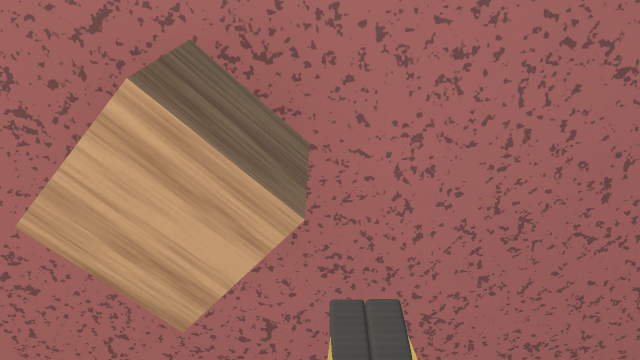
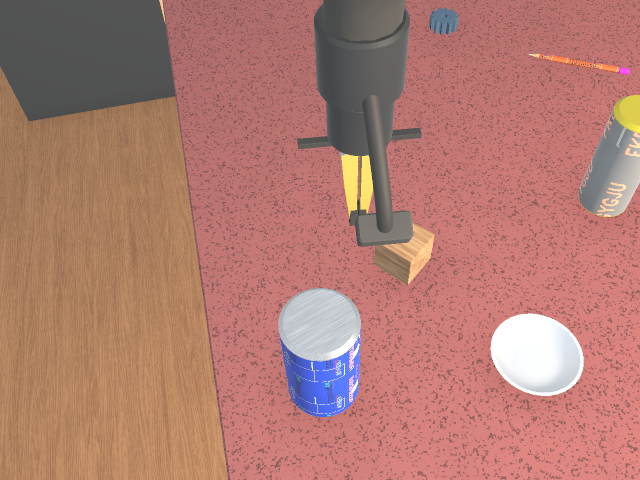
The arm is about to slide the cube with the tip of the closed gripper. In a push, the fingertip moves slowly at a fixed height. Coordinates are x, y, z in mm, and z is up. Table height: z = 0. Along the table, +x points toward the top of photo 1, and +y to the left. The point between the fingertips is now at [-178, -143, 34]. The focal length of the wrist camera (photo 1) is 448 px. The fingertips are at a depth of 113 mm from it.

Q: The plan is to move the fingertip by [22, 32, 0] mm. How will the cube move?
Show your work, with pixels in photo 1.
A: The push goes from [364, 310] to [231, 235].
In photo 1, it goes mostly left.
The center of mass is at [186, 178]. Projected to the push's height, it's at [171, 203].
The push's line passes through the center of mass.
Pushing left, through the center of mass, slides it with almost no turn.
Answer: It slides along with almost no turn.
